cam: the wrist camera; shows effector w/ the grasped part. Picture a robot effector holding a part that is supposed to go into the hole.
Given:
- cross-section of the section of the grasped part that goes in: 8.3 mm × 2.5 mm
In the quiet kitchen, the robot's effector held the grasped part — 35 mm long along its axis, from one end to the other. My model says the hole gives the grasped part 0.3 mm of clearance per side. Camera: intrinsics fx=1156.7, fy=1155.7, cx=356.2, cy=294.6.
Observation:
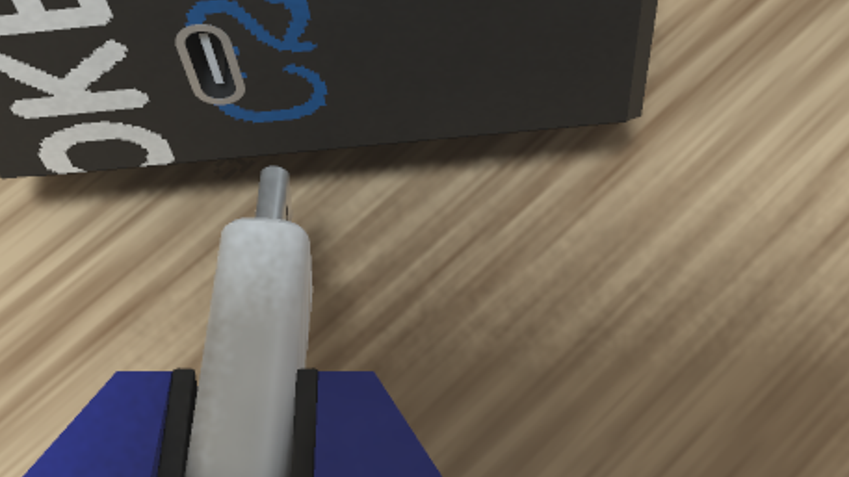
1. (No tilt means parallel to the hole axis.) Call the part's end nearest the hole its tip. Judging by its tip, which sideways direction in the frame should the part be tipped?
Left
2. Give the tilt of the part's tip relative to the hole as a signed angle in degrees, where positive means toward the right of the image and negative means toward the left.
+5°
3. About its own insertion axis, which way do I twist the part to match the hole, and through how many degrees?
Counterclockwise, through 7 degrees.
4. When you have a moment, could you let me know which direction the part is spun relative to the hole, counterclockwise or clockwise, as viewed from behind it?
Clockwise
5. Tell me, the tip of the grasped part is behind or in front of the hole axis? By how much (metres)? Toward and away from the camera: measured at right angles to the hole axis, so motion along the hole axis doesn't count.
0.0058 m behind
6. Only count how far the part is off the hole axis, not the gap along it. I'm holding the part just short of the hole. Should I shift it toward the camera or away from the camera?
I should shift it toward the camera.
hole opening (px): (211, 65)
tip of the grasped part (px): (277, 192)
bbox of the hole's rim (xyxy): [185, 30, 235, 98]
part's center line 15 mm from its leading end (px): (259, 340)
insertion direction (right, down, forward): [-0.02, -0.87, 0.50]
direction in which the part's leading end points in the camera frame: [0.06, -0.85, 0.51]
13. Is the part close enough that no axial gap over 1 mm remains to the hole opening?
no
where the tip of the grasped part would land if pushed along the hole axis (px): (278, 111)
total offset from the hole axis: 0.0085 m
